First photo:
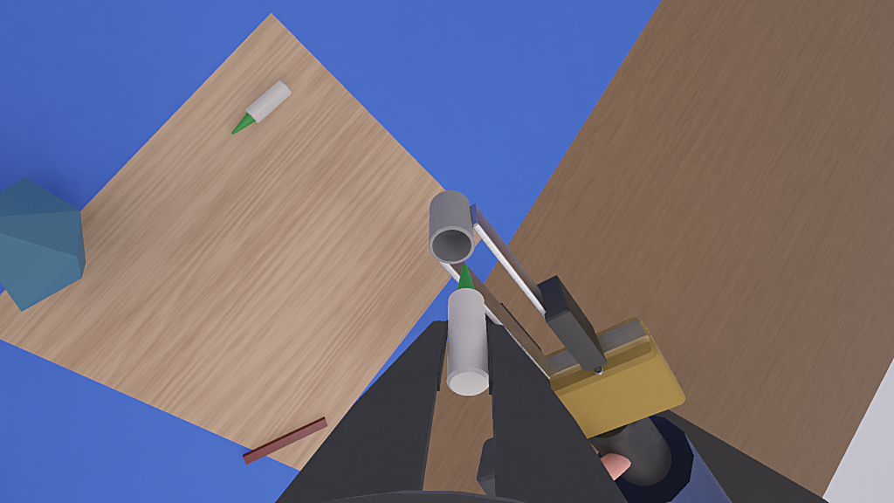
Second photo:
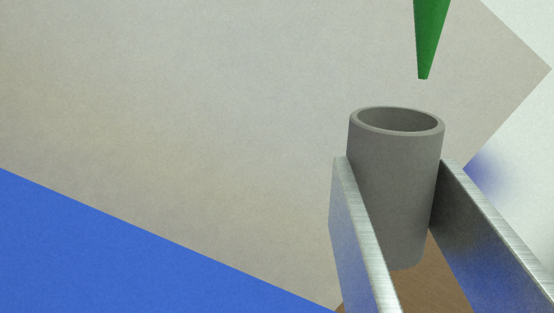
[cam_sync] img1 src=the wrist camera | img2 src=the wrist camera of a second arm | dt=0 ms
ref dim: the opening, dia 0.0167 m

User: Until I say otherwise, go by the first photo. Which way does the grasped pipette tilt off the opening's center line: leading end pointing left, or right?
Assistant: right
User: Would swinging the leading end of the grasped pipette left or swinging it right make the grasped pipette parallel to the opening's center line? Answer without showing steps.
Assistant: left
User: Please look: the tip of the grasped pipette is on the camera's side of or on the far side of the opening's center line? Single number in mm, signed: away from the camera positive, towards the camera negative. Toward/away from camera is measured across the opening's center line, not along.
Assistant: +3.4
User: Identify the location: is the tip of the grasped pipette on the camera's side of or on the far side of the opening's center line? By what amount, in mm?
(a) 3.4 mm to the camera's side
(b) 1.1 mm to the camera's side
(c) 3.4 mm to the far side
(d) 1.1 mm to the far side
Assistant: c
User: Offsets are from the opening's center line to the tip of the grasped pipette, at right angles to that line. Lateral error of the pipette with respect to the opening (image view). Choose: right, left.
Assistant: Right
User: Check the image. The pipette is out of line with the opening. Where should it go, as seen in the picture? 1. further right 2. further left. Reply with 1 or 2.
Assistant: 2
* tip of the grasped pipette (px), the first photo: (464, 265)
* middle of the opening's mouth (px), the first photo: (451, 246)
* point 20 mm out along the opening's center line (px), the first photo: (453, 275)
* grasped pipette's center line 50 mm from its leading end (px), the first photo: (467, 362)
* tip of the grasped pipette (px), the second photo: (422, 78)
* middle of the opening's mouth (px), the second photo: (396, 118)
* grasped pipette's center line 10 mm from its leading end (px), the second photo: (428, 25)
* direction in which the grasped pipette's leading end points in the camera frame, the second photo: [0.00, 0.93, 0.37]
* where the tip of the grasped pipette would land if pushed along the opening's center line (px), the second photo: (415, 127)
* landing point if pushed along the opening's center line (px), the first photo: (463, 251)
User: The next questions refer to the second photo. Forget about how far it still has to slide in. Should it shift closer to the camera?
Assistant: No
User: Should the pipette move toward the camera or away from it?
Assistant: away
